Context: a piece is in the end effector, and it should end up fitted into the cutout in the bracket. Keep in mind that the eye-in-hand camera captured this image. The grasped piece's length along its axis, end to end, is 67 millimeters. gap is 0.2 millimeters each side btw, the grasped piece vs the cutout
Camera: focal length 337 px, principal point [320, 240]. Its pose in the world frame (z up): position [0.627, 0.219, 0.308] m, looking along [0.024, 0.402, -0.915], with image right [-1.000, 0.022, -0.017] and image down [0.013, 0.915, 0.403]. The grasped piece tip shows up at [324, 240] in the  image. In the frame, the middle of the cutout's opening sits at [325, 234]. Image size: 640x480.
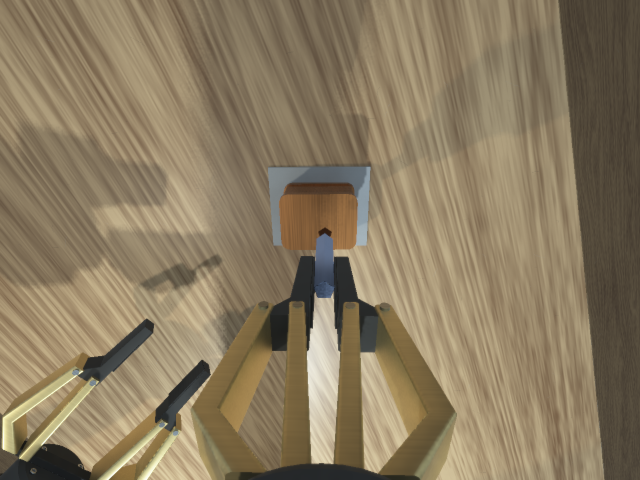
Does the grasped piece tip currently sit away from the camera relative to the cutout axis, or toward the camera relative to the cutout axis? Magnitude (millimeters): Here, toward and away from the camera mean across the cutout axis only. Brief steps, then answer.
Tip at [324, 240], cutout at [325, 234]
Gap along the axis ≈ 40.7 mm
Pushed straight in, it lands at [324, 221]
Its miss has a component of 12.7 px toward the camera
Scale that way ≈ 1.1 px/mm
Offset = 12.7 / 1.1 = 11.5 mm
So: toward, 11.5 mm

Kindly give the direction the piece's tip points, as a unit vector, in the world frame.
[0.00, 0.00, -1.00]

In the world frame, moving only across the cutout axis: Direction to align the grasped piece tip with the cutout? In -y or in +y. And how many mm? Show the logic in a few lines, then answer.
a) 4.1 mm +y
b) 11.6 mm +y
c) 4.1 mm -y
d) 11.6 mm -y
Move right ≈ 0.3 mm, along [-1.00, 0.02, 0.00]
Move away from the camera ≈ 11.6 mm, along [0.02, 1.00, 0.00]
y: 0.3 × 0.02 + 11.6 × 1.0 = 11.6 mm
So: b

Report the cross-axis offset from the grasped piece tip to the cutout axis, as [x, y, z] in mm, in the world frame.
[0.0, 11.6, 0.0]
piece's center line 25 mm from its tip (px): [324, 256]
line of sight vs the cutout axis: 23°
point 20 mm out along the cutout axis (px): [325, 243]
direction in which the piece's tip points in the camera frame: [0.02, -0.40, 0.92]
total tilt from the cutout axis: 0°
